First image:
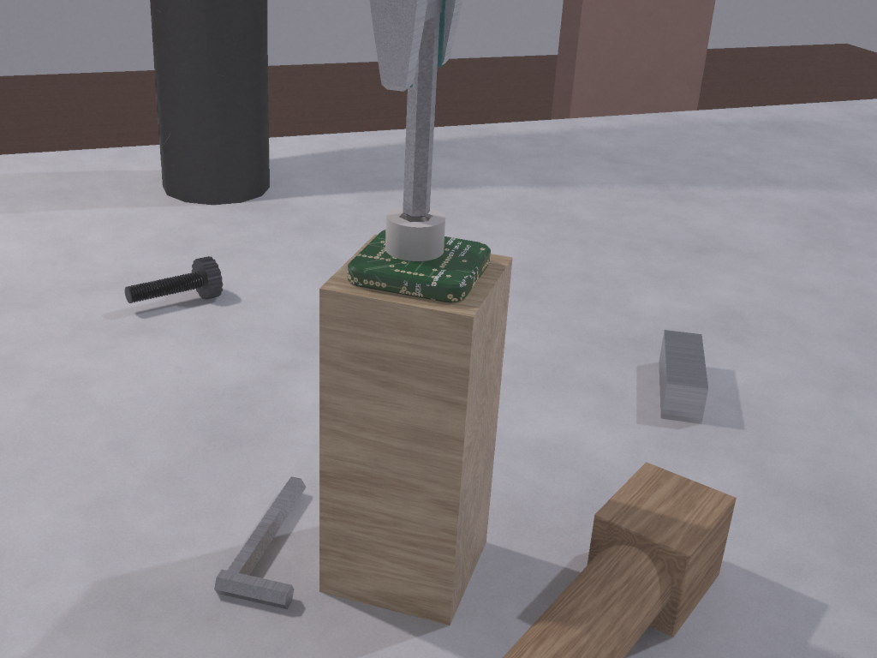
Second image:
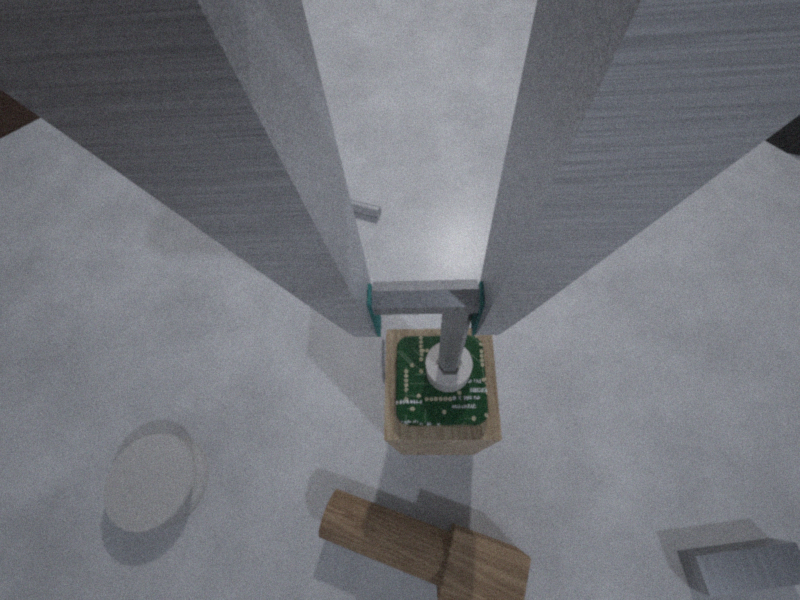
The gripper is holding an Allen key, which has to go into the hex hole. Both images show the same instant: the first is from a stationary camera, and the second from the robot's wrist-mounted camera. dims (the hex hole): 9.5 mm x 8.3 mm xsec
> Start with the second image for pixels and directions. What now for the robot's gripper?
It's lined up and straight, so slide it straight in.
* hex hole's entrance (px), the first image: (416, 216)
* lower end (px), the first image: (416, 213)
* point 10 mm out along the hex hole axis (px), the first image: (417, 187)
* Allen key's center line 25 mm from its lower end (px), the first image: (419, 139)
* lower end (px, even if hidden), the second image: (448, 362)
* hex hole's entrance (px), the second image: (448, 363)
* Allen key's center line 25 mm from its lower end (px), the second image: (452, 344)
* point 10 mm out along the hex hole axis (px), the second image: (450, 356)
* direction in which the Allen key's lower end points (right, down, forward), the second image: [0.07, 0.41, 0.91]
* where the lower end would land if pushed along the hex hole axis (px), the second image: (448, 363)
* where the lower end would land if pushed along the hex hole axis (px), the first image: (416, 216)
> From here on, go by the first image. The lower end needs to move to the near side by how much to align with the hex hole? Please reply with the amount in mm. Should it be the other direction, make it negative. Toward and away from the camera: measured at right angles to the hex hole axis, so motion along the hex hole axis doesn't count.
-0.1
